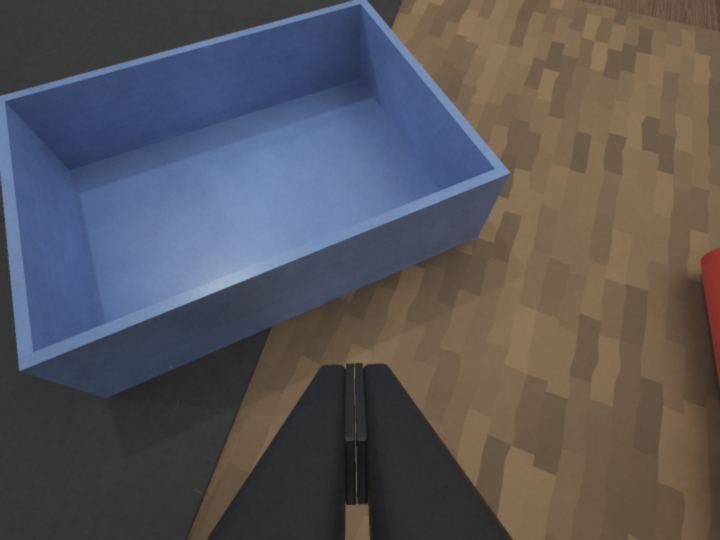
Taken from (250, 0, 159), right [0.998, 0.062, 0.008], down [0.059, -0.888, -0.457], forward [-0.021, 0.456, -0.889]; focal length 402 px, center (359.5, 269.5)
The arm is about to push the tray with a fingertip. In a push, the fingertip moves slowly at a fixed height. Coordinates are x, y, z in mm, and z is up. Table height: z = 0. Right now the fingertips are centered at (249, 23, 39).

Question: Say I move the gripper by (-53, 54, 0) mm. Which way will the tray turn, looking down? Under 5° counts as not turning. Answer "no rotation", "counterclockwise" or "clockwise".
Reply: clockwise

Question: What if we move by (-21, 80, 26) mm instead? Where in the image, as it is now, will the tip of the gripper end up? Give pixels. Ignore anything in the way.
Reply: (307, 117)

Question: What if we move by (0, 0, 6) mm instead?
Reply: (354, 385)

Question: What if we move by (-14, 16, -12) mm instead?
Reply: (317, 345)

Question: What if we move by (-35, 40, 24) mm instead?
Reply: (239, 219)

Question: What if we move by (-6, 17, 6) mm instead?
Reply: (338, 324)

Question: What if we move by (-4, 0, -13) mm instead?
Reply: (343, 396)

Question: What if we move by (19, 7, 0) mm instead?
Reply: (421, 369)

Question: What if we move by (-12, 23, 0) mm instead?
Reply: (322, 311)
